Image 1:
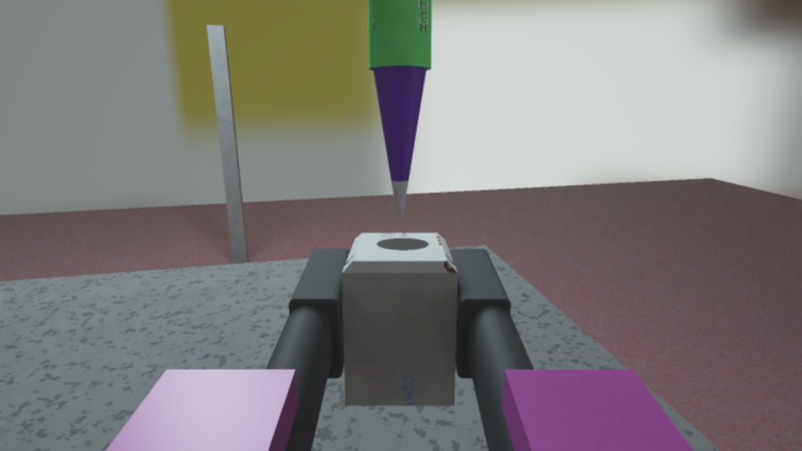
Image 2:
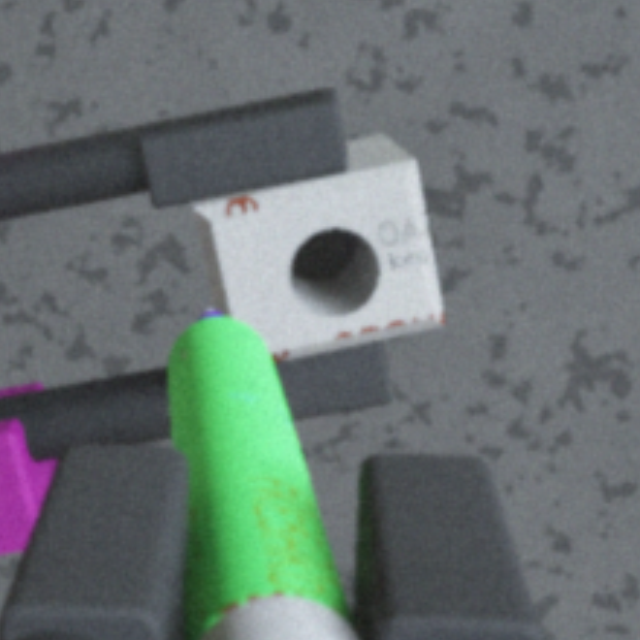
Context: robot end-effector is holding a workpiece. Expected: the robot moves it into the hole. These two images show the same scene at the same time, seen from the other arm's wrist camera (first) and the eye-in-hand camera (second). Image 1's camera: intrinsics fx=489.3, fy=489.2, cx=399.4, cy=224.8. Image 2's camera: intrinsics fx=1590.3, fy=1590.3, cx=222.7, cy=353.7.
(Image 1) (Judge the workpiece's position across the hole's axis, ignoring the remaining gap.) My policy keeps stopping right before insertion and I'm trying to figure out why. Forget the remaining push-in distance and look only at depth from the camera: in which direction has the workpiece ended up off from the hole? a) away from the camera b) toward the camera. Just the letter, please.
b

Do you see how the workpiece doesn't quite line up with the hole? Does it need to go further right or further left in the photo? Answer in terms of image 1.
It needs to go further right.

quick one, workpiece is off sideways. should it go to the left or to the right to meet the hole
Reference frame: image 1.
to the right
